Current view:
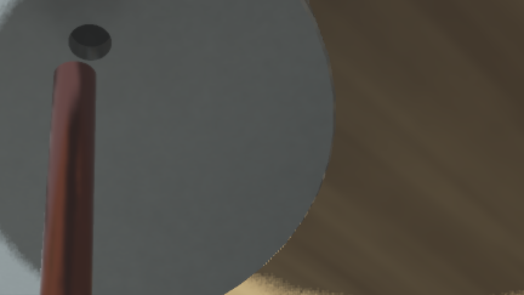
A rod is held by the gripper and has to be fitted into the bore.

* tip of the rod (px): (75, 76)
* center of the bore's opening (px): (90, 42)
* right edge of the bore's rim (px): (111, 44)
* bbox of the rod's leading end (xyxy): [53, 61, 96, 90]
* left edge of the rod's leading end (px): (53, 74)
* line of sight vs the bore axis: 34°
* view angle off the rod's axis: 47°
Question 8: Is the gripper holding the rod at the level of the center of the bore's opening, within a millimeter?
no
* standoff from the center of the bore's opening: 7 mm
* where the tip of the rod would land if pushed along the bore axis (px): (78, 40)
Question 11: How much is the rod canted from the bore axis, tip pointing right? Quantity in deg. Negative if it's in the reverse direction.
-2
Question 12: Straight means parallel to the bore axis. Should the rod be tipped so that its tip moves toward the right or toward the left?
Its tip should move toward the right.
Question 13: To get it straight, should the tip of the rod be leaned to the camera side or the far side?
Lean it 10° to the far side.
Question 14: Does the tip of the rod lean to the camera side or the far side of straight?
It leans to the camera side, by 10°.
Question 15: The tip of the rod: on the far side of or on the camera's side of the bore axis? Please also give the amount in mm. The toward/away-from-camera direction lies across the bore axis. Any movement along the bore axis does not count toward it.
0 mm
